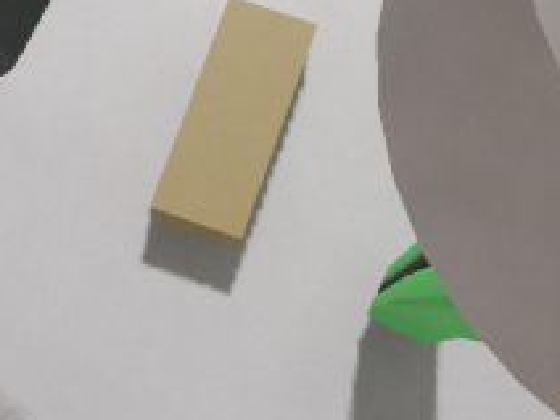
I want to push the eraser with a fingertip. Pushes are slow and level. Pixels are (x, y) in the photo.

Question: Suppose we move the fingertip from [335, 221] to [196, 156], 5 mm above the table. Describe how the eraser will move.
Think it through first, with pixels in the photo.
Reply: In the photo, it goes mostly left.
The center of mass is at [233, 122].
The push's line passes below the center of mass.
Pushing left, below the center of mass, turns it clockwise.
Answer: It slides, and turns clockwise by about 40° (seen from above).
